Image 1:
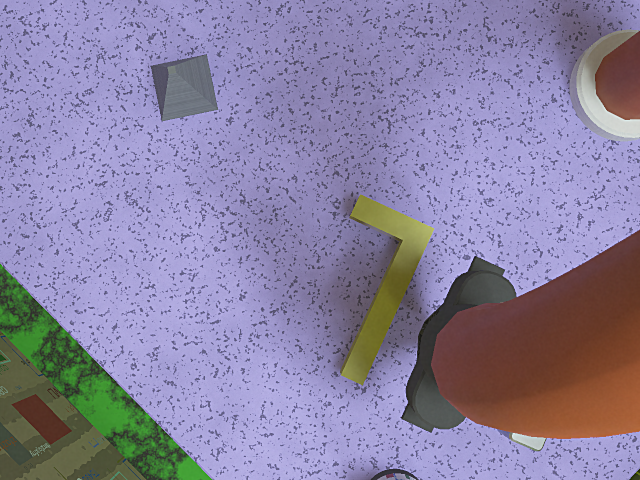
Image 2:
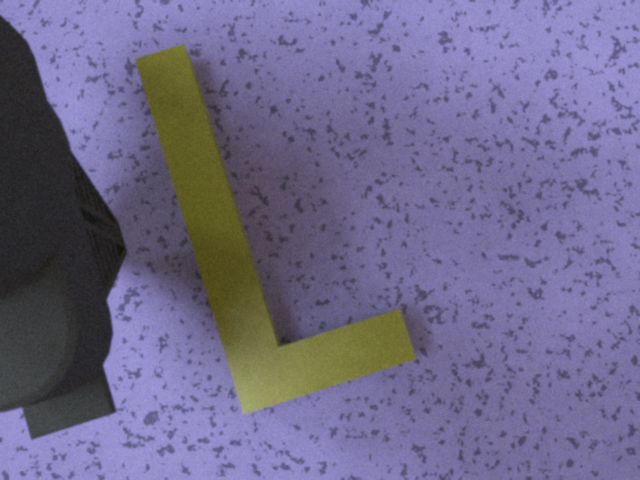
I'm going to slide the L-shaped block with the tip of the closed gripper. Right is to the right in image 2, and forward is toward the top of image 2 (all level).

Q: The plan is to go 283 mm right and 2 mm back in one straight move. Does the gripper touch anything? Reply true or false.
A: true
